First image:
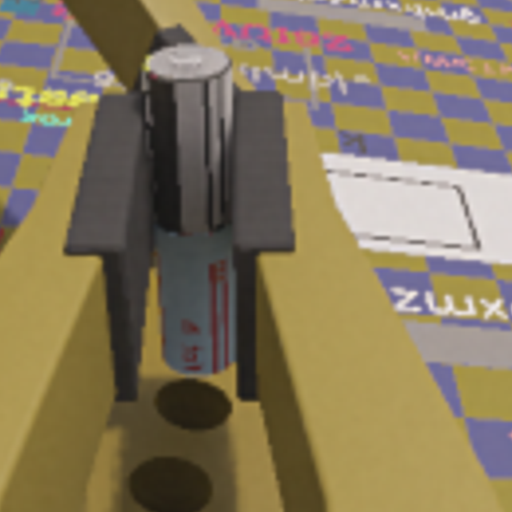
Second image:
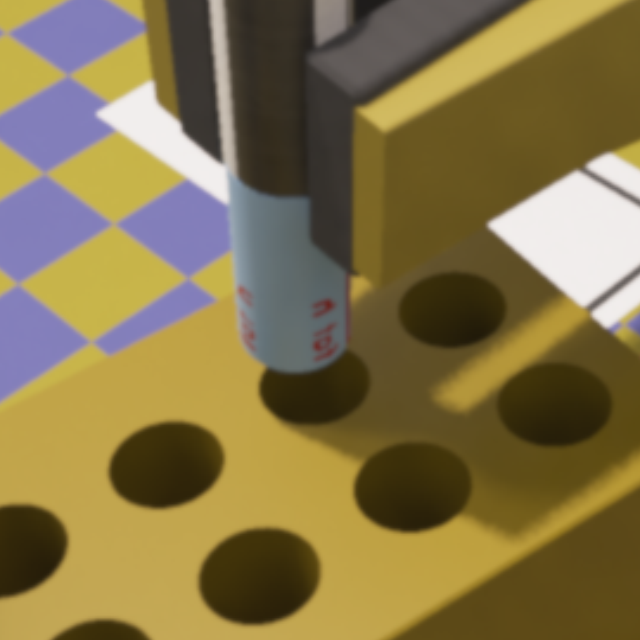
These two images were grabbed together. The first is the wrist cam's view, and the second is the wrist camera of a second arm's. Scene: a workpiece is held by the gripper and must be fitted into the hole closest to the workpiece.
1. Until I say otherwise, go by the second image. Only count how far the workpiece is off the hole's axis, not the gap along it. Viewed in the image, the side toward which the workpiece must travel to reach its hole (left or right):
Right
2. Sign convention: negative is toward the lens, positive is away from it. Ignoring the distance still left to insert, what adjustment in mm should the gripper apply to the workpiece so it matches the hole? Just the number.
1
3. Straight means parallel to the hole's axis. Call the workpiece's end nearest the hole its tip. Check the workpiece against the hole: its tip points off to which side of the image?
Left
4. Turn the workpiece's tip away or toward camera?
toward
